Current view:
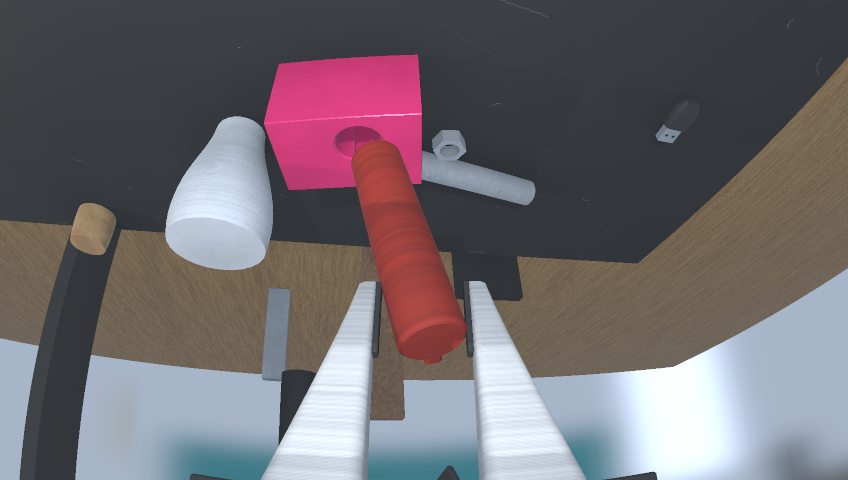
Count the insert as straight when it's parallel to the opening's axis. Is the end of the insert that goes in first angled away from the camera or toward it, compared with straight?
away
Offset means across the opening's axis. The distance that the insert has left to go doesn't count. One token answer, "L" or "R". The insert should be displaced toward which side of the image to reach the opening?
L
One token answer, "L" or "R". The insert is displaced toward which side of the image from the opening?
R
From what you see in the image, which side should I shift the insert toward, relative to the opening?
The left
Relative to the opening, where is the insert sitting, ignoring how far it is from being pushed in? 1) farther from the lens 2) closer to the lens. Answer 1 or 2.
2
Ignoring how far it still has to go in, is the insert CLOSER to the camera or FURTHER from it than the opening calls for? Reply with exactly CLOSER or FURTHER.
CLOSER
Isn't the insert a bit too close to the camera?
Yes
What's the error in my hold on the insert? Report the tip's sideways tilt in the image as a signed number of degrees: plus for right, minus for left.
-10°
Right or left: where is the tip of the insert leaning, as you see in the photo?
left
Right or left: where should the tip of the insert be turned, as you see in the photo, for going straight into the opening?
right
